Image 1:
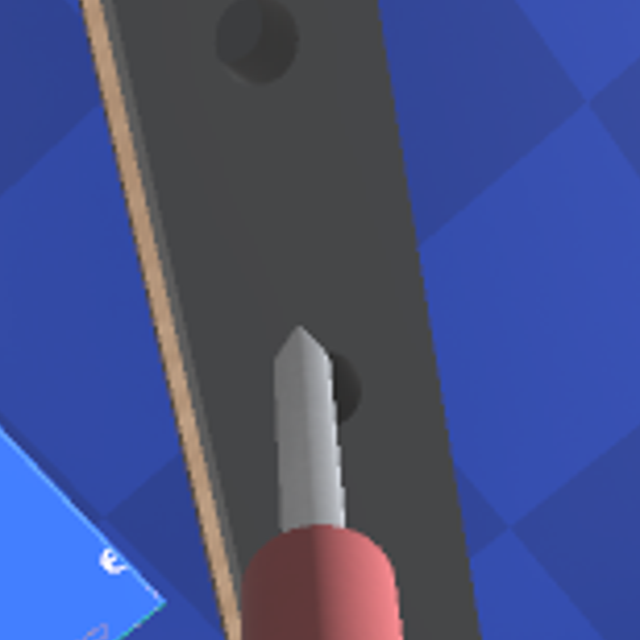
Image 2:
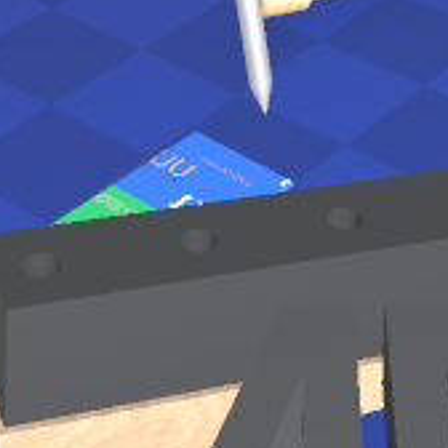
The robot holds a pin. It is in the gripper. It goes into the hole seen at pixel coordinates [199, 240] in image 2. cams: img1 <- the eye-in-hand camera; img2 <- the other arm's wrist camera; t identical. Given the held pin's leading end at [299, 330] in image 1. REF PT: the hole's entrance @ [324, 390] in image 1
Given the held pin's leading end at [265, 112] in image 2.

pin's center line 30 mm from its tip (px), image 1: [314, 535]
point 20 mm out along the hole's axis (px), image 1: [361, 448]
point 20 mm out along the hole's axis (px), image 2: [210, 151]
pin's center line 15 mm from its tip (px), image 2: [253, 37]
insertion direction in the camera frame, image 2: [-0.11, 0.82, 0.56]
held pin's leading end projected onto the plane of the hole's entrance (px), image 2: [249, 221]
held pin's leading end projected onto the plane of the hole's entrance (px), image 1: [260, 273]
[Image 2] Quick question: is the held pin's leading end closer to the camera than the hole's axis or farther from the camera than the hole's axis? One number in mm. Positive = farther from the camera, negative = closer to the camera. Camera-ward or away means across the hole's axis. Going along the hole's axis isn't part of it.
8
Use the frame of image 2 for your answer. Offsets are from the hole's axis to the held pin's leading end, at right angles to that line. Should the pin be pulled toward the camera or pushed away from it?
pulled
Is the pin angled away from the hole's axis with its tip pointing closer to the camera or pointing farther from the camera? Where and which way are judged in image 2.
closer
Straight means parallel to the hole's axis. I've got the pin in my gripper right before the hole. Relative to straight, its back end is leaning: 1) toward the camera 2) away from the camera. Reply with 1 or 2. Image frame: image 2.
2
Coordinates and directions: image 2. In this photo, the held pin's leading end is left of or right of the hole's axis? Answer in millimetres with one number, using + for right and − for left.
9
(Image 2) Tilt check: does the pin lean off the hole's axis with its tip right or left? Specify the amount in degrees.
right, 15°
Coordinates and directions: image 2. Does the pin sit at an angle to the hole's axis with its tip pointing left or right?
right
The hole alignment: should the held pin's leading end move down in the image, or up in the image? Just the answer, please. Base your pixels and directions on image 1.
down
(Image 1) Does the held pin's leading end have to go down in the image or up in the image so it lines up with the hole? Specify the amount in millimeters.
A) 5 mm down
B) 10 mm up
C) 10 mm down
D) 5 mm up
C
